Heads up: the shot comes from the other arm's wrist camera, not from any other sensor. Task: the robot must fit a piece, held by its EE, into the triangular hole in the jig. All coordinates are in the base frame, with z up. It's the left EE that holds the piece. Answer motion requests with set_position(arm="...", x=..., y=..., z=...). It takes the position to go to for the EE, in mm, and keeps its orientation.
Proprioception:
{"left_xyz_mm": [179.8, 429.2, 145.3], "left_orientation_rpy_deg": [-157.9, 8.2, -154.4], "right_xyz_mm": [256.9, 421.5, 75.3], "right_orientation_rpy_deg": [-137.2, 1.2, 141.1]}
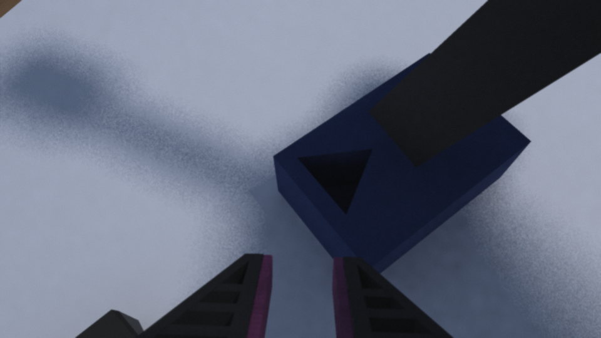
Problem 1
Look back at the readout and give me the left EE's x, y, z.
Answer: [179.8, 429.2, 145.3]

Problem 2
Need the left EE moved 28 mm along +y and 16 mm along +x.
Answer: set_position(arm="left", x=195.8, y=457.2, z=145.3)
